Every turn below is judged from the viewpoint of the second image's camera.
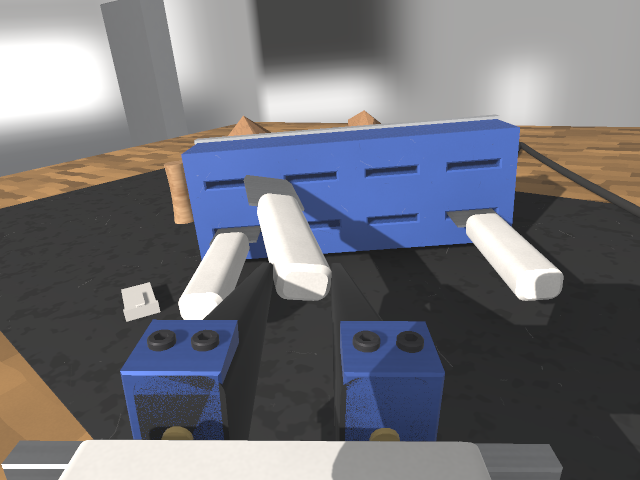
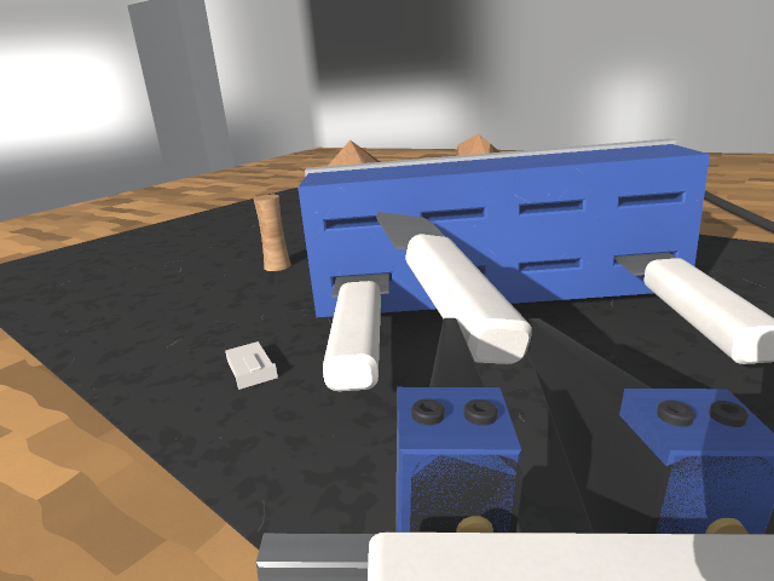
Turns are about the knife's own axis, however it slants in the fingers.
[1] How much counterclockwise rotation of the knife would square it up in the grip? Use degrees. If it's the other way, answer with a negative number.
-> 11

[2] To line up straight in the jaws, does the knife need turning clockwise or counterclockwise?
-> Counterclockwise
